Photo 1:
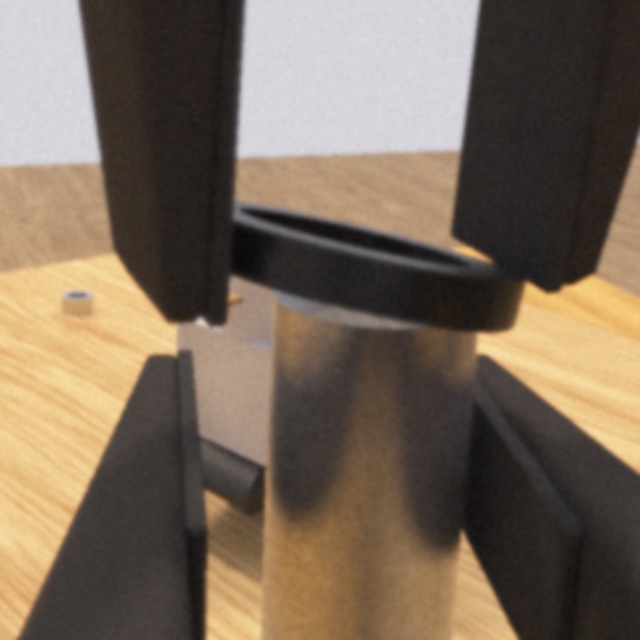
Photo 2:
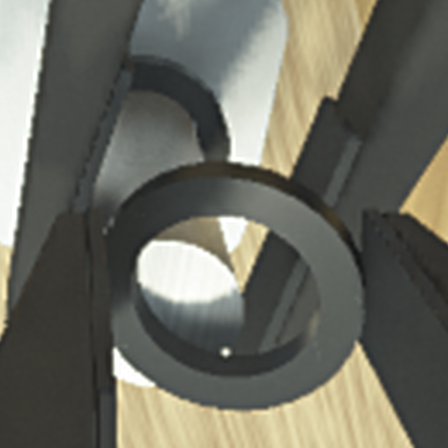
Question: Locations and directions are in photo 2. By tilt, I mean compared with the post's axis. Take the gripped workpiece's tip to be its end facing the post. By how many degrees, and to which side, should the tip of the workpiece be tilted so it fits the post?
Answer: 14.2° to the left

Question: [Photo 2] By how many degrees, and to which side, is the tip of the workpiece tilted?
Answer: 14.2° to the right

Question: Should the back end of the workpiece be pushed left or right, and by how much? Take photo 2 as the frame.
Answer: Right, 14.2°

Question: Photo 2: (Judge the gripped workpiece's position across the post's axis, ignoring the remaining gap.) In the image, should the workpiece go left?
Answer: Yes

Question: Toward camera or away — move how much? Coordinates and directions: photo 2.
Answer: 5.6 mm away from the camera.

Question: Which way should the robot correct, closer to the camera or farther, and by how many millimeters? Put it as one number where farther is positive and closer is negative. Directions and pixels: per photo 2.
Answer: +5.6 mm

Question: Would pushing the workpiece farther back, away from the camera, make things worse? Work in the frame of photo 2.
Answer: No
